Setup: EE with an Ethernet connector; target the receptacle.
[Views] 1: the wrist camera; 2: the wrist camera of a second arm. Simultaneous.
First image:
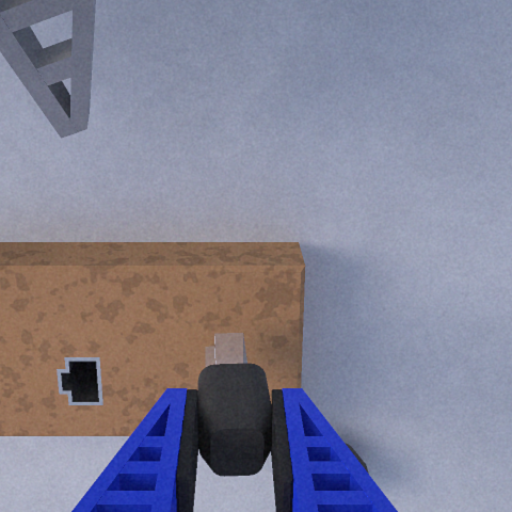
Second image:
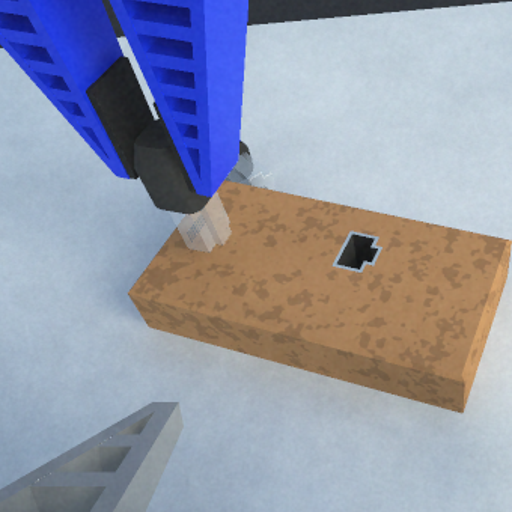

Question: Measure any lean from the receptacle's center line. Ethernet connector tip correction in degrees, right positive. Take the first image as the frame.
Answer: 3

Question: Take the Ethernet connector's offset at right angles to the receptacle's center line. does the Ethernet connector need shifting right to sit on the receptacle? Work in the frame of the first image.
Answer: no

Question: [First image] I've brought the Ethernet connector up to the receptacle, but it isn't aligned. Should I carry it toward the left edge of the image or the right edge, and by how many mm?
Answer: The left edge, 32 mm

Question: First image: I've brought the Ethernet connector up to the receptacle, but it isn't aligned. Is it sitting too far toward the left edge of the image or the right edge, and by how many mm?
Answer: The right edge, 32 mm

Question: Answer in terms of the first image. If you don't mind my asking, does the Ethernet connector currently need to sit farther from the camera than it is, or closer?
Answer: farther

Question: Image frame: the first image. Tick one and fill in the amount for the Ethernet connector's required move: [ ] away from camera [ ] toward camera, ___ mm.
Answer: Away from camera, 20 mm

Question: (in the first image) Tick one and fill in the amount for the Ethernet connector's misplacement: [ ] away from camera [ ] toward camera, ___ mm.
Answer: Toward camera, 20 mm
